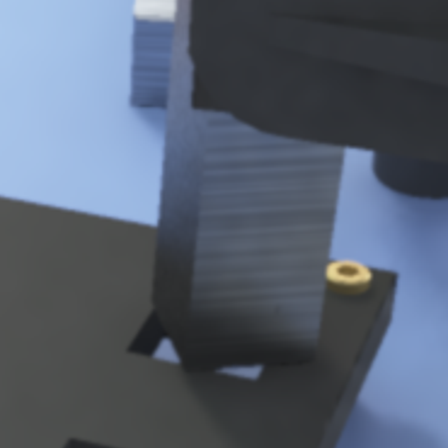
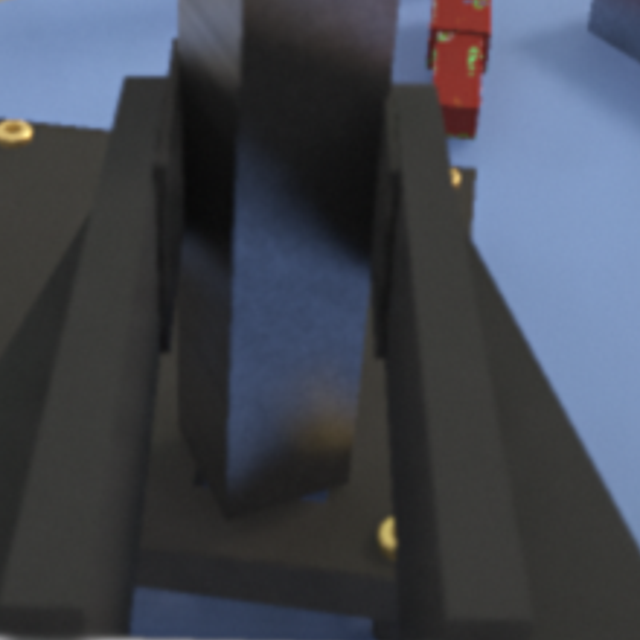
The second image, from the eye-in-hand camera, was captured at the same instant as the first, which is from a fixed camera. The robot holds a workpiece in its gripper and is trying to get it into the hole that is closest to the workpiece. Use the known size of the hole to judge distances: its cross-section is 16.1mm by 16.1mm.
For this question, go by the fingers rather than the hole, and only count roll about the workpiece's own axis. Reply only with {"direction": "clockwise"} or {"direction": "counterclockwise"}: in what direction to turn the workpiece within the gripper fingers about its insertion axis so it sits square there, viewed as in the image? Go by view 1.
{"direction": "clockwise"}

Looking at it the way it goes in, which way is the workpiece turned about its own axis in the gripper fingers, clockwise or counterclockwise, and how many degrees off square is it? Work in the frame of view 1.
24° counterclockwise

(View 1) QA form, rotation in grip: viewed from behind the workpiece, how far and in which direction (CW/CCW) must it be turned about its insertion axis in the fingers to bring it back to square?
24° CW

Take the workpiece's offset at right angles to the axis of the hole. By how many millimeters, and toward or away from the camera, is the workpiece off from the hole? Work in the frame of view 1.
1.1 mm toward the camera.

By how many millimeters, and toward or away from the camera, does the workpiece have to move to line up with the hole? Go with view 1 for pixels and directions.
1.1 mm away from the camera.

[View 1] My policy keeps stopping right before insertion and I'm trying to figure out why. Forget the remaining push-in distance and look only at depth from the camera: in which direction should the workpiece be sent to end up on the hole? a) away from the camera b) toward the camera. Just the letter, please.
a

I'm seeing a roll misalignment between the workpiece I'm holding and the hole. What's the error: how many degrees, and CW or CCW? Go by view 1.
32° CCW

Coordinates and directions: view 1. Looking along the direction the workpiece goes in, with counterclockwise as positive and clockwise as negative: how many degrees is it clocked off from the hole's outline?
32°

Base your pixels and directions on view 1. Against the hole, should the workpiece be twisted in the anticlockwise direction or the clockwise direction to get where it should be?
clockwise

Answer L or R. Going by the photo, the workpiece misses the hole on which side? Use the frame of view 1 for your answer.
R

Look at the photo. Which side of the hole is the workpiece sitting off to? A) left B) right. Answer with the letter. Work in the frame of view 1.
B
